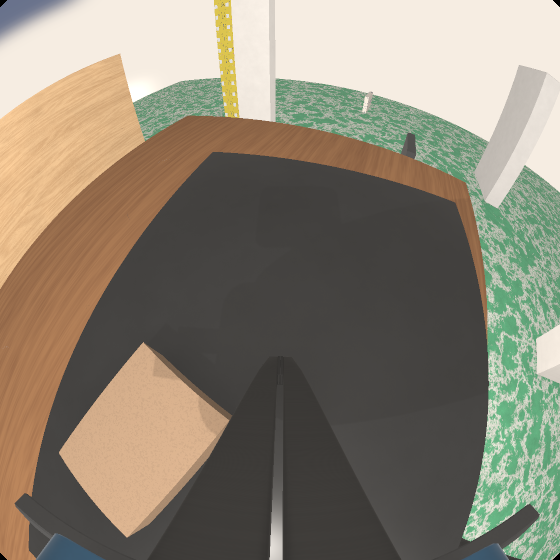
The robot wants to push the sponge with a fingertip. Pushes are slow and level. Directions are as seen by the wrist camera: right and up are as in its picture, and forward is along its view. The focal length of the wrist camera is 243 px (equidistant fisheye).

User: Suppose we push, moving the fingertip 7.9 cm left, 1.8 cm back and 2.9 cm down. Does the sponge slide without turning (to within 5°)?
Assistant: No

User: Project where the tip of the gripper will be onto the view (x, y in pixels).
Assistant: (149, 405)

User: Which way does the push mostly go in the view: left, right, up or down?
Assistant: left
